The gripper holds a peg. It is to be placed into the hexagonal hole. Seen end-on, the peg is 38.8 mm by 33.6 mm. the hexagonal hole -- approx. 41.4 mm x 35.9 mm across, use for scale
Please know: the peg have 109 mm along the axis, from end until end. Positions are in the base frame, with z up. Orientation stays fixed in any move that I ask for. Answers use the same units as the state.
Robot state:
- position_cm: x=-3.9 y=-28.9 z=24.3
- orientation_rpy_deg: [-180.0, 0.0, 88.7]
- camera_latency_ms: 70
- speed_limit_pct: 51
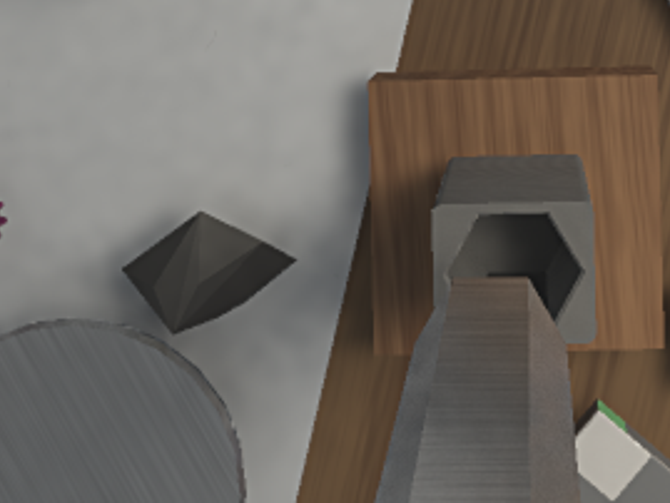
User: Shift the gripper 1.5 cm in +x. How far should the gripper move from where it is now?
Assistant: x=1.5 y=0.0 z=0.0
